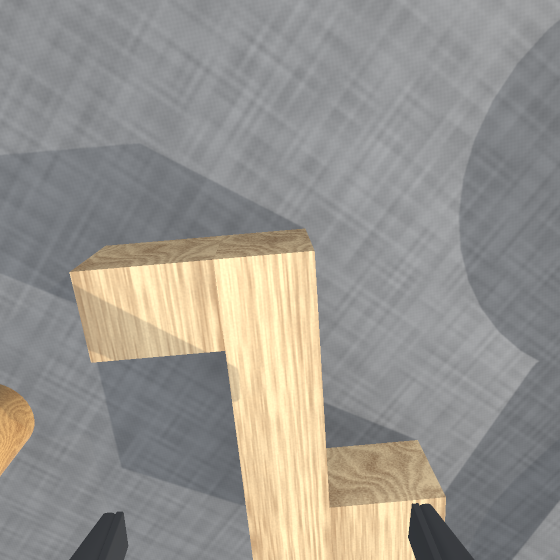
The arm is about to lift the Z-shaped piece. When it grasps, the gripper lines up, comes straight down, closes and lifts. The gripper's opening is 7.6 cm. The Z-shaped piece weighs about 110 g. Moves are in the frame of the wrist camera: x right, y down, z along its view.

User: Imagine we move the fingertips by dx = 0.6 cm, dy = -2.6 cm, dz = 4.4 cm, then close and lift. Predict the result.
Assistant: It's held firmly, and lifts cleanly.

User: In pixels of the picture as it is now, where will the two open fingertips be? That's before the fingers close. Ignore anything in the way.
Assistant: [184, 389] and [391, 384]

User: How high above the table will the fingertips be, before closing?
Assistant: 1.0 cm

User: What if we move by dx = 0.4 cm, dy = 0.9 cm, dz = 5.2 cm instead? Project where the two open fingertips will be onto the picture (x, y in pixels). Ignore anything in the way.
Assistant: [182, 477] and [380, 472]

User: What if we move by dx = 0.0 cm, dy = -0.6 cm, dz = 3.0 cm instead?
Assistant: [157, 458] and [383, 453]

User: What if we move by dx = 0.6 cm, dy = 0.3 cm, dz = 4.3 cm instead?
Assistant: [184, 470] and [392, 465]

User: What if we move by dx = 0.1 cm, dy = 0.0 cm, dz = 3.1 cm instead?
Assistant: [162, 476] and [387, 470]
